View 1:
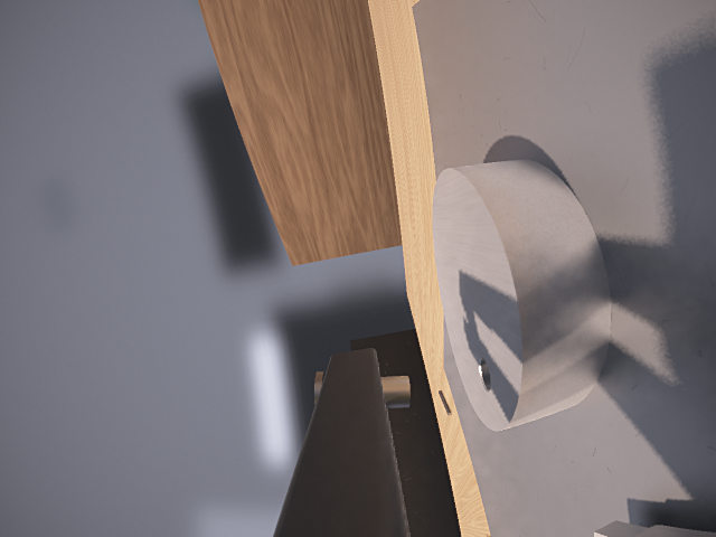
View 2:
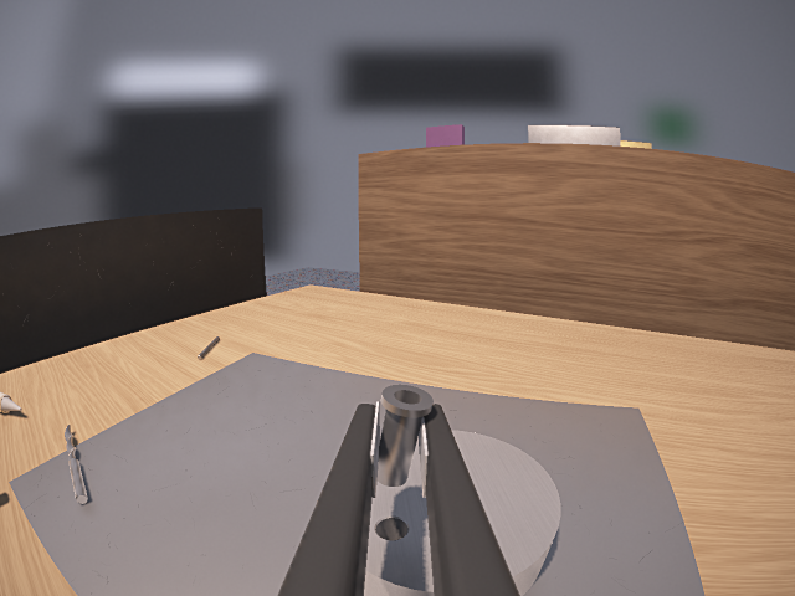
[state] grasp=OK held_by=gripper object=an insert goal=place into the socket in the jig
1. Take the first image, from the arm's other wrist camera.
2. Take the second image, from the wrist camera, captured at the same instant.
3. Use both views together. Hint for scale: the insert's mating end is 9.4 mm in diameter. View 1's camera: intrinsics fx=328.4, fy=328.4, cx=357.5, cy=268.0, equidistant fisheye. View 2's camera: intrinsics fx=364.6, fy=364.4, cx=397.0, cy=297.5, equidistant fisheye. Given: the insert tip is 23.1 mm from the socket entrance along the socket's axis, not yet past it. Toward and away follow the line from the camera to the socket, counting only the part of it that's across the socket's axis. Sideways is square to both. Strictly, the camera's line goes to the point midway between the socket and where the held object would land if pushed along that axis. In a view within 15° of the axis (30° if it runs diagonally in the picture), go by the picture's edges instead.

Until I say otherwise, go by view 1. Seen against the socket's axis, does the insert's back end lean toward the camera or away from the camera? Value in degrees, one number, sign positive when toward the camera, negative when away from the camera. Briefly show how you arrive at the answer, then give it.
Tip at (408, 391)
20 mm back along its center line: (338, 393)
If it were straight, that would be at (339, 402)
The difference has a component of 1.2 px toward the camera
At about 0.6 px/mm, that's 1.2 / 0.6 = 2.0 mm
Its back end leans asin(2.0 / 20) = 6° that way, so its tip points away from the camera
=> 6
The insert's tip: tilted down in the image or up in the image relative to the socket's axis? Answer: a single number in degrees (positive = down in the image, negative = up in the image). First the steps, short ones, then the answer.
Tip at (408, 391)
20 mm back along its center line: (338, 393)
If it were straight, that would be at (339, 402)
The difference has a component of 9.3 px up in the image
At about 3.38 px/mm, that's 9.3 / 3.38 = 2.8 mm
Its back end leans asin(2.8 / 20) = 8° that way, so its tip points down in the image
=> 8
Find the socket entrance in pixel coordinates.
(484, 374)
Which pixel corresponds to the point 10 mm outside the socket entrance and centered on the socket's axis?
(452, 382)
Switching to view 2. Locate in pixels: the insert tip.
(390, 475)
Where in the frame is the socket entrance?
(391, 528)
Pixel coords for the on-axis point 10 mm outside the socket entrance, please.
(391, 507)
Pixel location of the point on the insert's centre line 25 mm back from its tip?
(407, 400)
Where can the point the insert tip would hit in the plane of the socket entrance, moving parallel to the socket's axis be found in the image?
(391, 528)
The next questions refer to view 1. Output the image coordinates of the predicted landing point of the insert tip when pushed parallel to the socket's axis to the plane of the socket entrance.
(484, 374)
